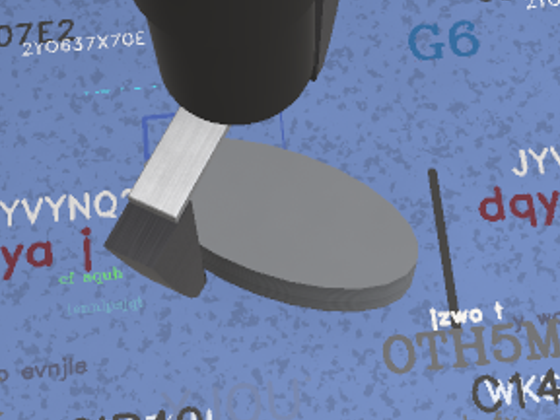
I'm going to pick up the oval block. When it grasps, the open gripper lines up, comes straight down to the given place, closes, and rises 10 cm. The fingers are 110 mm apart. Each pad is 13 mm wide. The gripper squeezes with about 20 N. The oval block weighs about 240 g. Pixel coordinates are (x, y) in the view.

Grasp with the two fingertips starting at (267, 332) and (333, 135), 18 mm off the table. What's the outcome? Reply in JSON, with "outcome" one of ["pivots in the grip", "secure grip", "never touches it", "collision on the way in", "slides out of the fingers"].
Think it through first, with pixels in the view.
Way in: clear.
The fingers overlap it by 19 mm from their tips.
Width at the pads: 63 mm
Once gripped, the pads press on it head-on.
Weight: about 240 g
Center of mass: (279, 225), 11 mm horizontally from the middle of where it's gripped
The pads can hold that.
Answer: {"outcome": "secure grip"}
